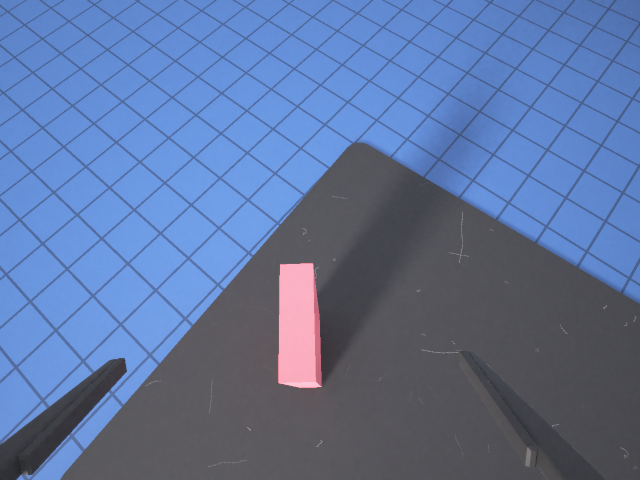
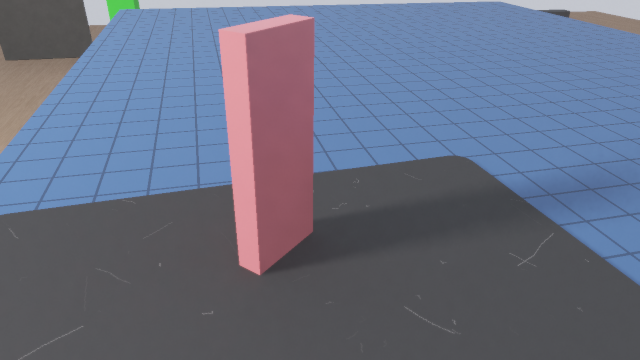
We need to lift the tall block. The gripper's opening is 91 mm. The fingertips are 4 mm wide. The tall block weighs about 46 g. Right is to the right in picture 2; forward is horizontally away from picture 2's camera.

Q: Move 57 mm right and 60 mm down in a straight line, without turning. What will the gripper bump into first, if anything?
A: The tall block
